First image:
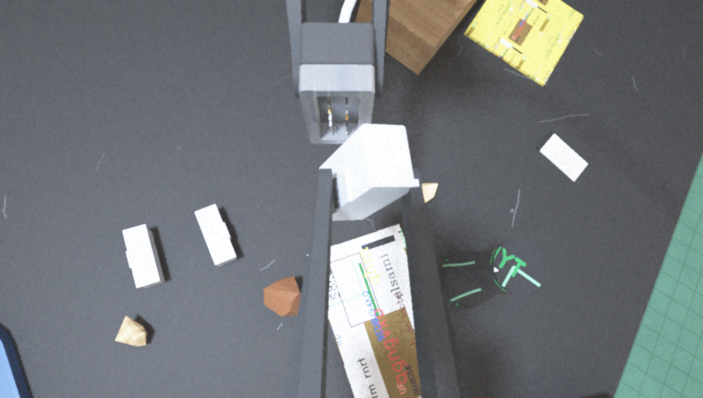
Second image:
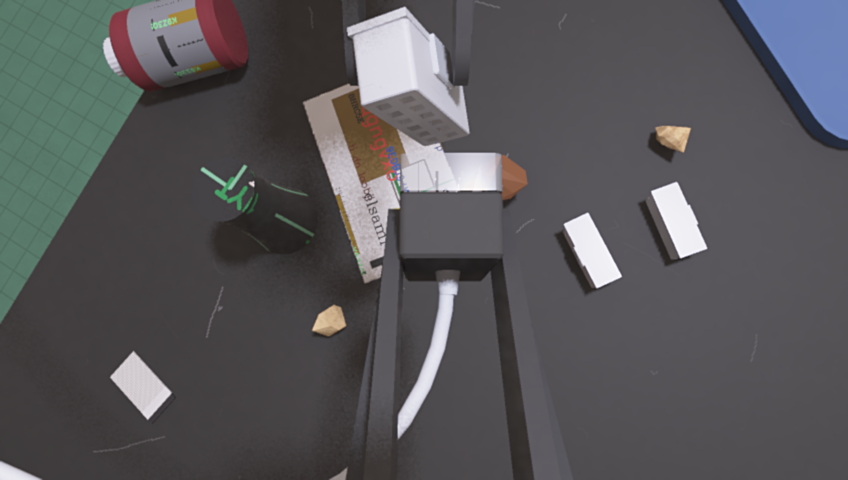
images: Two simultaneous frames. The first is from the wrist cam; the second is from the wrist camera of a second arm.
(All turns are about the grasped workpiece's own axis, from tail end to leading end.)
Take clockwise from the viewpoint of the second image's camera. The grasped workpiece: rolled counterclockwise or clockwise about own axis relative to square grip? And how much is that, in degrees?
counterclockwise, 22.6°
